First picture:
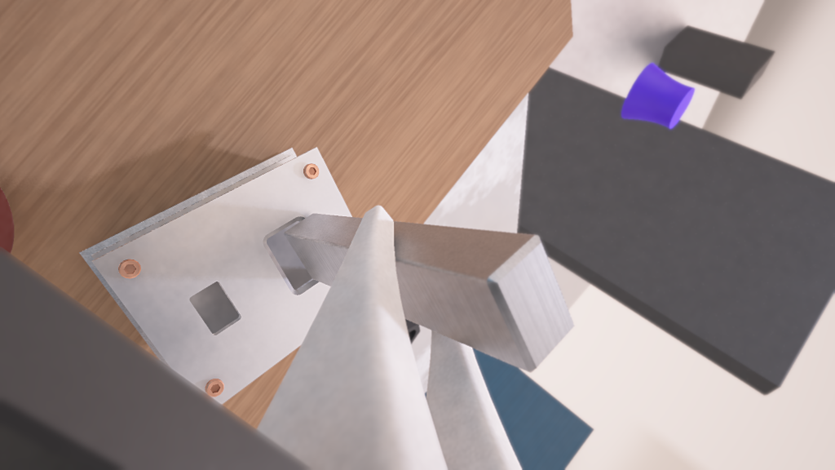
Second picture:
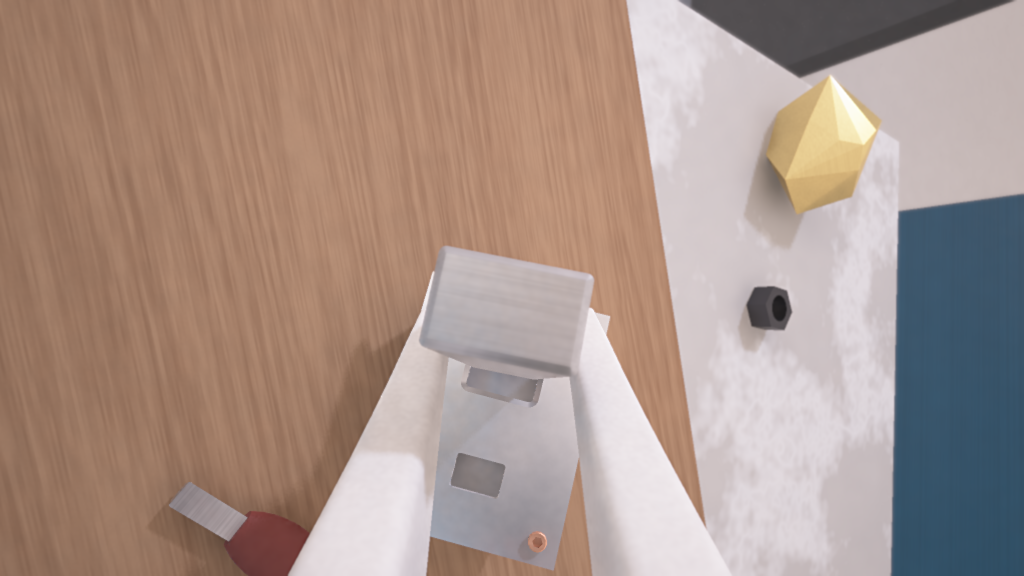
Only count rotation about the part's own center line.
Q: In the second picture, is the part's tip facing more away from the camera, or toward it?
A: away
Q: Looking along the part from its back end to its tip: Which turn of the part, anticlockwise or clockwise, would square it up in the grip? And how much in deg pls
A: anticlockwise, 12°
